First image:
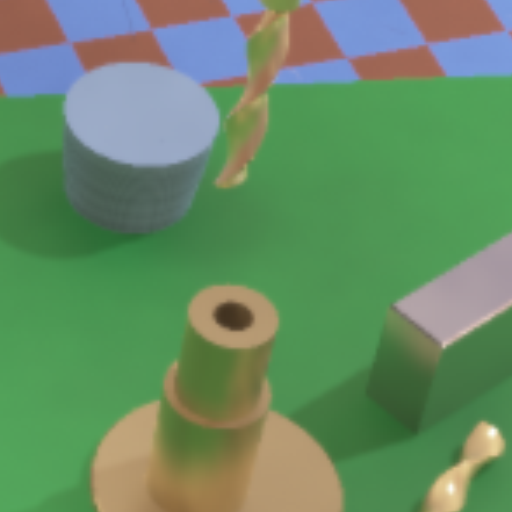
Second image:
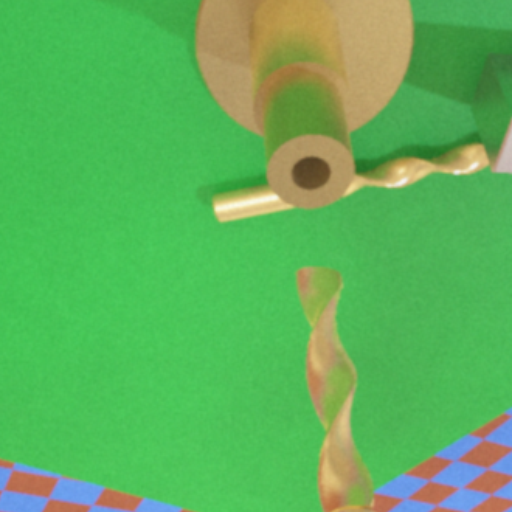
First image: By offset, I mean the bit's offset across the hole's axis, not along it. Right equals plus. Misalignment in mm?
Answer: -6.0 mm

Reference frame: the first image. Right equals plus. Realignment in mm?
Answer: 6.0 mm

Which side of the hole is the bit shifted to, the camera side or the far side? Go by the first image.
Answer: The far side, 1.8 mm.

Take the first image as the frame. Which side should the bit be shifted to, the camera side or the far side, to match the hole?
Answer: The camera side, 1.8 mm.

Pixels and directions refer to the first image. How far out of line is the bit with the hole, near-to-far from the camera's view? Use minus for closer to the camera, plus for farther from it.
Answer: +1.8 mm

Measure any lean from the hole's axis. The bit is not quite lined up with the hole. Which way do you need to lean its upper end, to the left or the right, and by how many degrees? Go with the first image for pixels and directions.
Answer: To the left, 2°
